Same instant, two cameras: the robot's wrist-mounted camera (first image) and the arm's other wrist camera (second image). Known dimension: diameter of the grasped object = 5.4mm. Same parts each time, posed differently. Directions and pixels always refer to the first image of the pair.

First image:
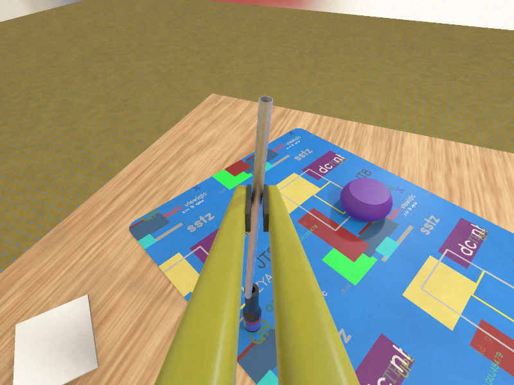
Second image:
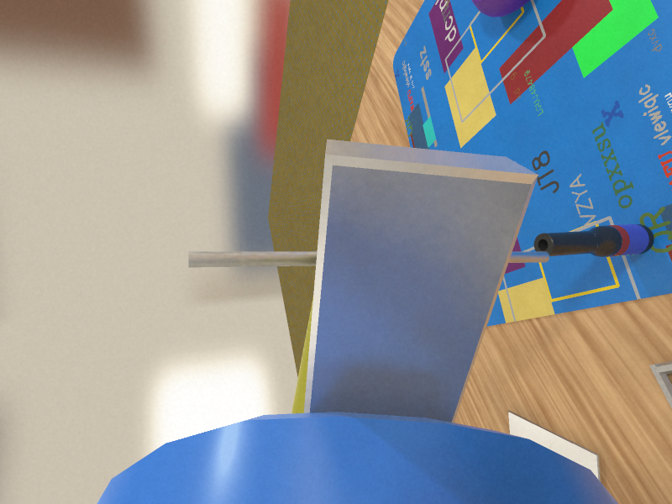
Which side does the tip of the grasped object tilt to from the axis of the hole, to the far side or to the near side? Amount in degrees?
1° to the far side
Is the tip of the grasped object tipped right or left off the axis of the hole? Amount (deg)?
4° left
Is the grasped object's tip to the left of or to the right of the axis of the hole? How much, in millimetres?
3.0 mm left

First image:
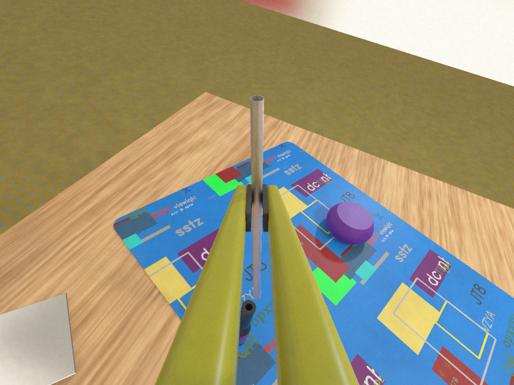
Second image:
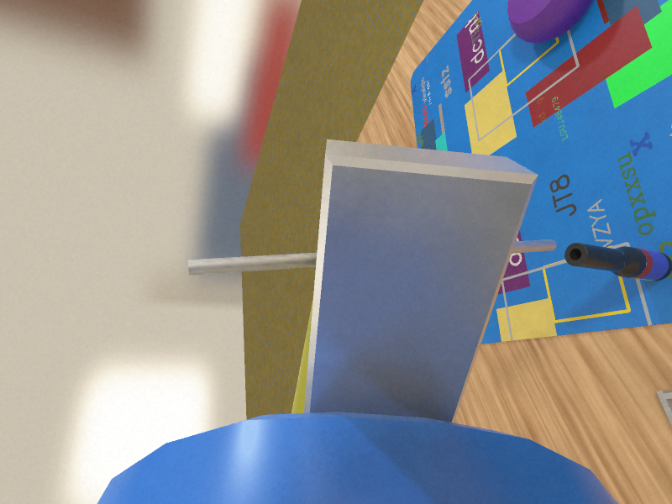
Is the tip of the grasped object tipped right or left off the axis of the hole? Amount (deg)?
10° right
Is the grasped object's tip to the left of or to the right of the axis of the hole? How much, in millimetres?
3.0 mm right
